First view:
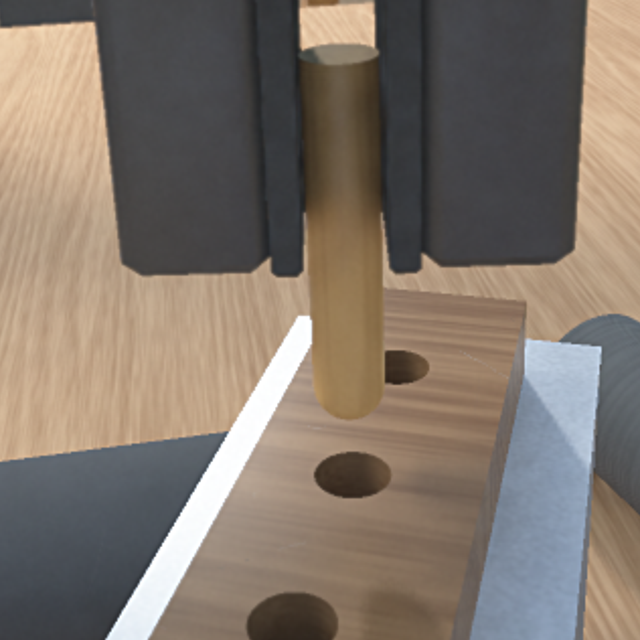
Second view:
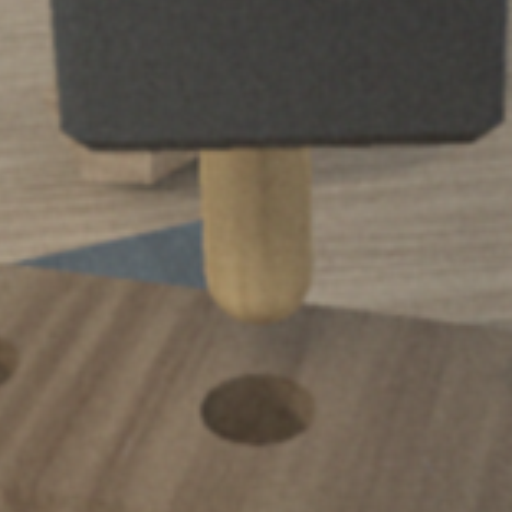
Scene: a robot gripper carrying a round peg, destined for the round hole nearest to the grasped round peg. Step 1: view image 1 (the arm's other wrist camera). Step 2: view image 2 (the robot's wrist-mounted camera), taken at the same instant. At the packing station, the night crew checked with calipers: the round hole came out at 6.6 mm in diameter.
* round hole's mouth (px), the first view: (352, 474)
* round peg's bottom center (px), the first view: (350, 413)
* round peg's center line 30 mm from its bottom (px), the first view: (338, 63)
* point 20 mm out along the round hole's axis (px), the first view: (346, 262)
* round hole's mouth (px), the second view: (258, 408)
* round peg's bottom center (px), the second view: (260, 314)
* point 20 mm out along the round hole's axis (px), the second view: (246, 89)
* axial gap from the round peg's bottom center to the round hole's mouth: 6.3 mm
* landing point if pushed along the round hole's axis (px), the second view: (264, 409)
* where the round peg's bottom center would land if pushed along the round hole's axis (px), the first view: (351, 476)

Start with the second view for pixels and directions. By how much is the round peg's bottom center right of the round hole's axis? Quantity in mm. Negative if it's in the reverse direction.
0.3
